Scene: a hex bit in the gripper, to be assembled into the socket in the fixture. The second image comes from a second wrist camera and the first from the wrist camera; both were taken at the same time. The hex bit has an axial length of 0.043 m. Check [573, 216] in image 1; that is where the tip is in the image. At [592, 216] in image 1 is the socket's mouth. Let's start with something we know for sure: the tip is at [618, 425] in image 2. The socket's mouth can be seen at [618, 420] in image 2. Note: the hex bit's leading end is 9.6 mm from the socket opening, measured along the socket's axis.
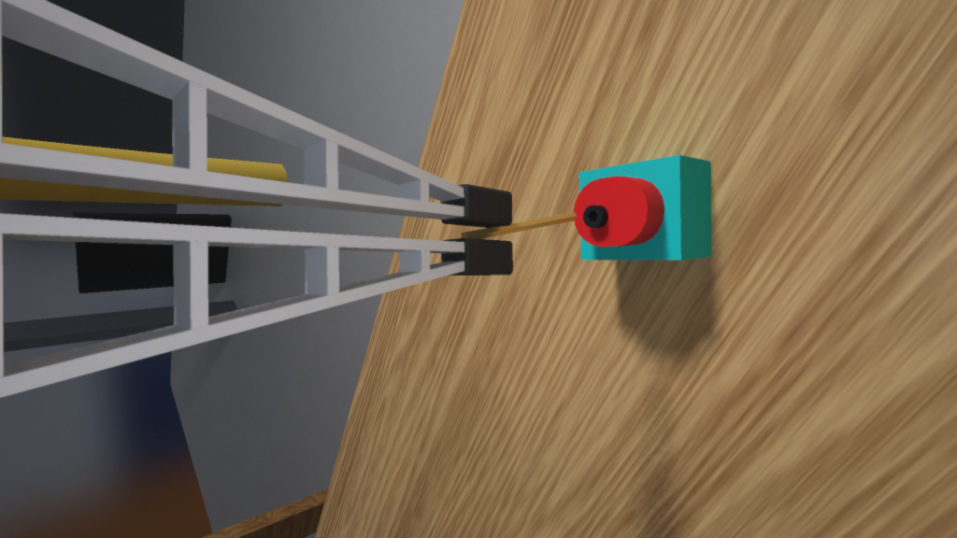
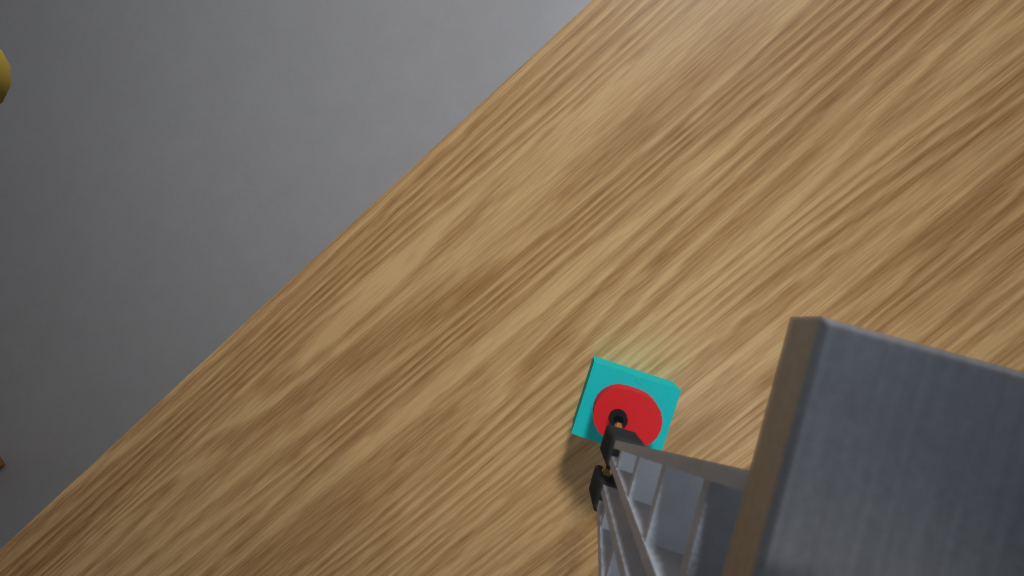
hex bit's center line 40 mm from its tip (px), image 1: [473, 235]
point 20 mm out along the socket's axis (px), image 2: [621, 433]
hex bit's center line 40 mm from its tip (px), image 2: [607, 468]
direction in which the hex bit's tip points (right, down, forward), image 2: [0.28, -0.09, 0.96]
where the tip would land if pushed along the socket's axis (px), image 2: [617, 419]
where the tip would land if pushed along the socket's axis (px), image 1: [591, 216]
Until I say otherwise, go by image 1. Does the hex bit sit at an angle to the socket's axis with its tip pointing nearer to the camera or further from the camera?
nearer
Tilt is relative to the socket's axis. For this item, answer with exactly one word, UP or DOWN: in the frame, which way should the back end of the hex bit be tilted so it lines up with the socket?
UP
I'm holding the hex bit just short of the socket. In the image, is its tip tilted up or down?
Up
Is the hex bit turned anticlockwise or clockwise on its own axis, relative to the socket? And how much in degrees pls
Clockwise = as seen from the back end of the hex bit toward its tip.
Hard to tell from this view: probably between 5 deg clockwise and 26 deg anticlockwise. A closer look or another angle would help.
